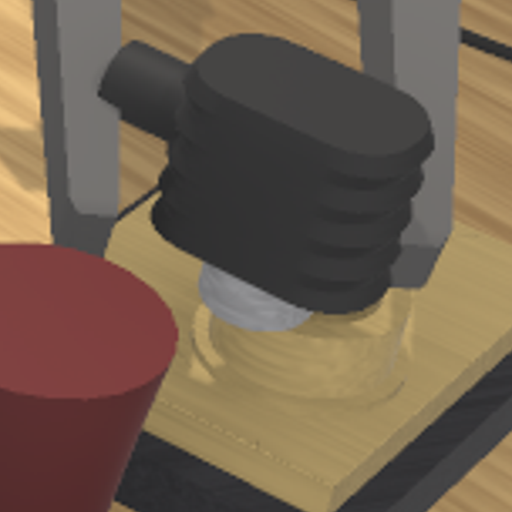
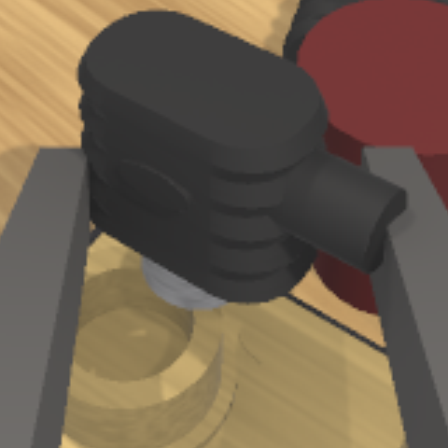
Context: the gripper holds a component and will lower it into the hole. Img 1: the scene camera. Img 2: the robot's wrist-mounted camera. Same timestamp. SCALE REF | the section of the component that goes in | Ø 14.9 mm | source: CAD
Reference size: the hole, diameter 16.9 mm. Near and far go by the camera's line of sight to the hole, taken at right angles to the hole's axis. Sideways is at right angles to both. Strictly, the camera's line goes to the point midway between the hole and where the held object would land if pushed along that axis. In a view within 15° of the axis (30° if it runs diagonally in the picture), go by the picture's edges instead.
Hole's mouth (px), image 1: (316, 284)
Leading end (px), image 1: (255, 297)
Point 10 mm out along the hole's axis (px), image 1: (334, 222)
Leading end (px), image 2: (198, 265)
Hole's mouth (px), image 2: (127, 321)
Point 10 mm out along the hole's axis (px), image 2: (124, 270)
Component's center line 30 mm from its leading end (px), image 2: (200, 90)
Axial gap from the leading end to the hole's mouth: 2.0 mm
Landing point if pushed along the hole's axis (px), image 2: (198, 275)
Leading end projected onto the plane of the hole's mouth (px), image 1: (252, 309)
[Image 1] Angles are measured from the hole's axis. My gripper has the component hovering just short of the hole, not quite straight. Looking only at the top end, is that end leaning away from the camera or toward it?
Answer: Toward the camera.
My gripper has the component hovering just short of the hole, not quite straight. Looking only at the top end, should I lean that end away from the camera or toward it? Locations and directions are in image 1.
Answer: Away from the camera.
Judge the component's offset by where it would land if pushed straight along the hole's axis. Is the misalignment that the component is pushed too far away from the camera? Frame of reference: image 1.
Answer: No
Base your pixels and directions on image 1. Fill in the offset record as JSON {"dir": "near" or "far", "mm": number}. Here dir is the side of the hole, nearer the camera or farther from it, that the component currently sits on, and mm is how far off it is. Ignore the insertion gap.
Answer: {"dir": "near", "mm": 9.1}
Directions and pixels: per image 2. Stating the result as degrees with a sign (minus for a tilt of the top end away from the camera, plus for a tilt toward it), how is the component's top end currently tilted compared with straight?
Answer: -3°
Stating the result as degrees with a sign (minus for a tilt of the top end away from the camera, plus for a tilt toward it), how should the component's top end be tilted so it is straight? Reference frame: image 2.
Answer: +3°
